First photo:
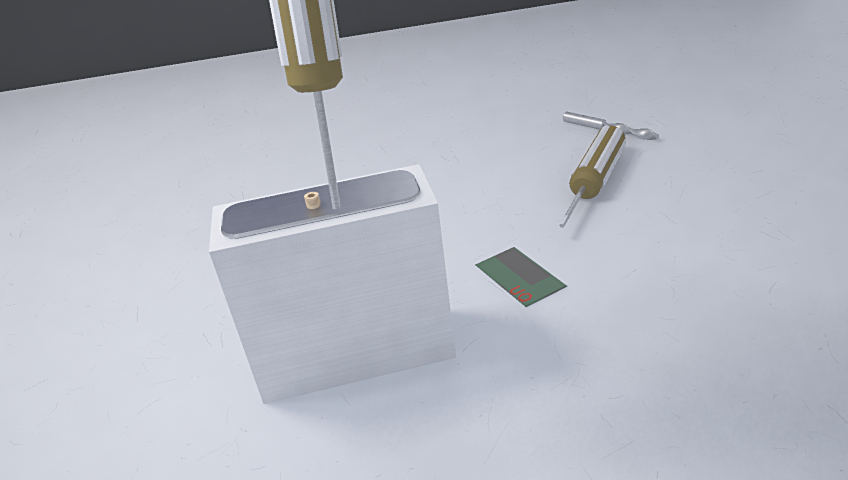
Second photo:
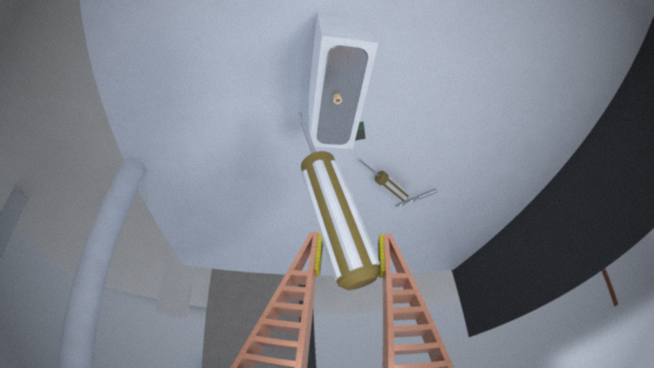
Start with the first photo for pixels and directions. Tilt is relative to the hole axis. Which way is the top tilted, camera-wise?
Away from the camera.

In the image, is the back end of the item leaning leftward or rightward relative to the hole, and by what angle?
Rightward, 2.9°

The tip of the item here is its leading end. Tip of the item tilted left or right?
Left

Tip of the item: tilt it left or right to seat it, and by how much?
Right by 2.9°

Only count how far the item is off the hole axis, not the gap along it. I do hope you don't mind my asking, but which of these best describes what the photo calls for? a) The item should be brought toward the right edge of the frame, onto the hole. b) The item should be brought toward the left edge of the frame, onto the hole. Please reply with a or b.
b

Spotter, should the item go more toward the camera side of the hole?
No
